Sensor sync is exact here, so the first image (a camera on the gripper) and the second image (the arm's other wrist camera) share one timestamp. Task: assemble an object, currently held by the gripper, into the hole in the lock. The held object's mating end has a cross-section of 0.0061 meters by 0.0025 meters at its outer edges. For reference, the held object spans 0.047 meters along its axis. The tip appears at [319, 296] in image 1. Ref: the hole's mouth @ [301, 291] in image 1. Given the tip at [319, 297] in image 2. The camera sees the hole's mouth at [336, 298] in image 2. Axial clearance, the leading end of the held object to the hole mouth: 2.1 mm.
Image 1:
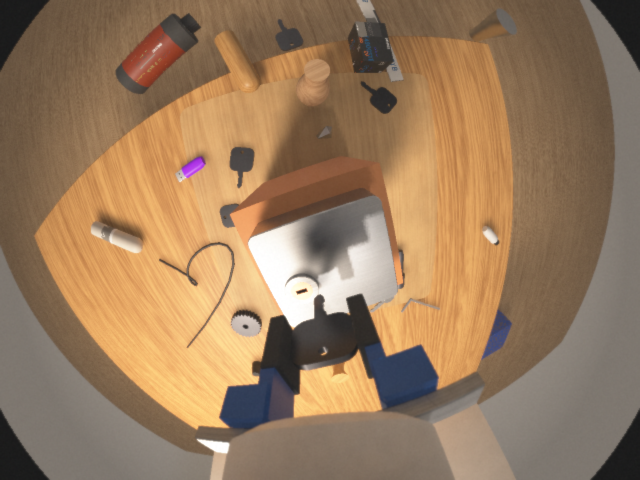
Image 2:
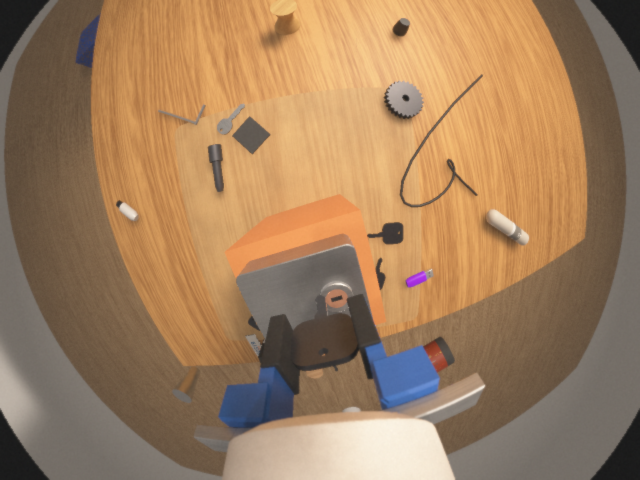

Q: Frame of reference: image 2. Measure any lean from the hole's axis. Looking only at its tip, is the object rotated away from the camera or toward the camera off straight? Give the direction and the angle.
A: Toward the camera, 4°
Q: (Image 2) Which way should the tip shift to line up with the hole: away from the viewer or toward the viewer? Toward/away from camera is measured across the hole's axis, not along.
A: Away
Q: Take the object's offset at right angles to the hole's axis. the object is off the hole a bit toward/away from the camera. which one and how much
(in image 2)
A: toward, 3.2 mm
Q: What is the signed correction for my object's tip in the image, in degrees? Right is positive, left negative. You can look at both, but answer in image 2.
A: 2°
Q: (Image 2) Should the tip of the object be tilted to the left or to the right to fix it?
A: The tip should be tilted to the right.
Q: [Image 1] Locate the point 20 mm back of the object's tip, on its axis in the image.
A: [321, 319]
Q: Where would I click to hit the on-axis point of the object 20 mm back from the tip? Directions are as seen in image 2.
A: [321, 320]
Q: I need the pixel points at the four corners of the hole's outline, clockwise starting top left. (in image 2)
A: [330, 298], [341, 295], [343, 299], [331, 302]
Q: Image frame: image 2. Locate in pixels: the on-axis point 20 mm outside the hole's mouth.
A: [339, 319]
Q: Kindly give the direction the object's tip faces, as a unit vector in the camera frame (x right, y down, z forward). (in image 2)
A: [-0.05, -0.33, 0.94]
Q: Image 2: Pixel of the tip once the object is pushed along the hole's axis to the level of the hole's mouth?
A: [319, 295]
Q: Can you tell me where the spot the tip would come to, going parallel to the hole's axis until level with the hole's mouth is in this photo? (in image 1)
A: [319, 294]
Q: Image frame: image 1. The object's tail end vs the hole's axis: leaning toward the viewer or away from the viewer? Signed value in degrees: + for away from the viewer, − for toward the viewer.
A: -3
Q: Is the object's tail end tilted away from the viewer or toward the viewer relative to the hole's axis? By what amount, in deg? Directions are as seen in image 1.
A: 3 degrees toward
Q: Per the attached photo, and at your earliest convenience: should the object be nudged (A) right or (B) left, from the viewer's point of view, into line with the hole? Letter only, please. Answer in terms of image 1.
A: B
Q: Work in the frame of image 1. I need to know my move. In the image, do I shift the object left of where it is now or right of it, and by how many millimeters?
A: Left of it, 9.4 mm
